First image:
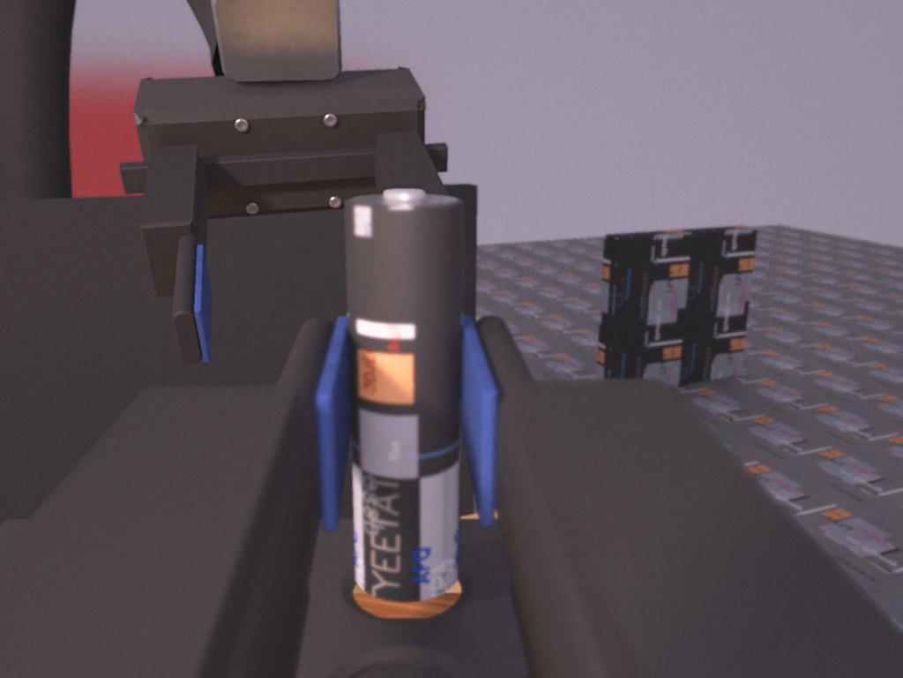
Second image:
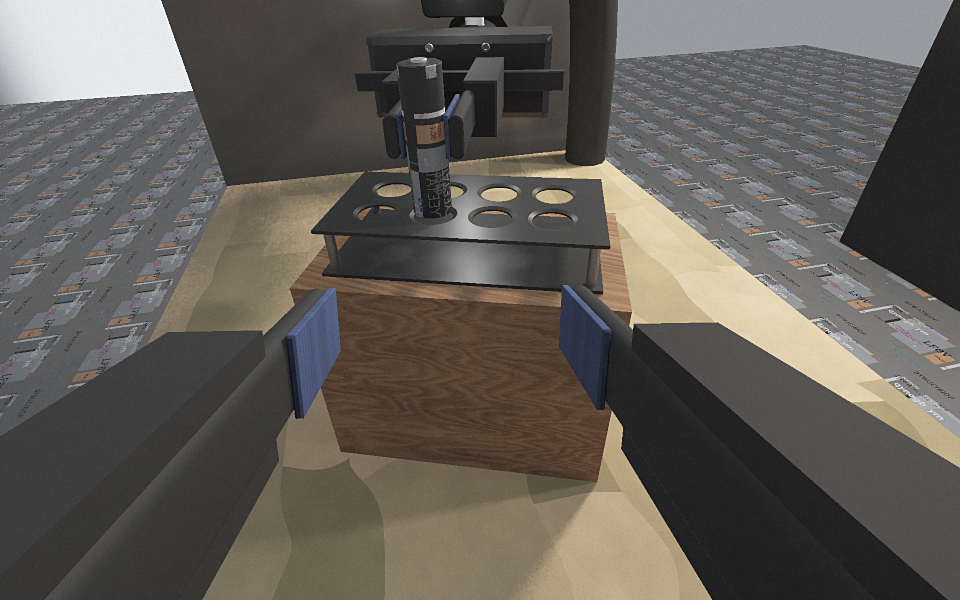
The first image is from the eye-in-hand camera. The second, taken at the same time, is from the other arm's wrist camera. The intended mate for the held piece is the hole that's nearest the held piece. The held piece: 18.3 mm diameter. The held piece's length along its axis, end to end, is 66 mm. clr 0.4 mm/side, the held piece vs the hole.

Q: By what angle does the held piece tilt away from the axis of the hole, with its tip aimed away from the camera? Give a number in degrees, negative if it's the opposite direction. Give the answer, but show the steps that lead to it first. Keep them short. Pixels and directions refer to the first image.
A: If it were straight, the held piece would be seen about 57° from end-on
It's seen about 58° from end-on
Its top leans 58 - 57 = 1° away from the camera, so its tip points toward the camera
So: -1
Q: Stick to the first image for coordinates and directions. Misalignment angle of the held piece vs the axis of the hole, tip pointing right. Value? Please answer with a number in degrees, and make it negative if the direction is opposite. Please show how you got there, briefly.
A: Tip at [407, 573]
50 mm back along its center line: [405, 294]
If it were straight, that would be at [403, 295]
The difference has a component of 1.5 px right
At about 6.33 px/mm, that's 1.5 / 6.33 = 0.2 mm
Its top leans asin(0.2 / 50) = 0° that way
So: 0
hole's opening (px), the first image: [407, 582]
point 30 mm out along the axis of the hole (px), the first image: [405, 424]
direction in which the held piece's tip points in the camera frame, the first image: [-0.01, 0.96, 0.27]
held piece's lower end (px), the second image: [433, 210]
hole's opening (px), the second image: [433, 213]
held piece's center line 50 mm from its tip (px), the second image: [422, 101]
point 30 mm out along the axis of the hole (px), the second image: [428, 152]
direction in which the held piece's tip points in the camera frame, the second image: [0.03, 0.80, 0.59]
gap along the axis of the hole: 1.8 mm
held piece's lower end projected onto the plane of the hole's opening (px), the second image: [433, 213]
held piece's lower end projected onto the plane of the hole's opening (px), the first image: [407, 582]
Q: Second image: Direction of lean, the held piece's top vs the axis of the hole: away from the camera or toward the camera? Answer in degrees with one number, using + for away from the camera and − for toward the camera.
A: 0
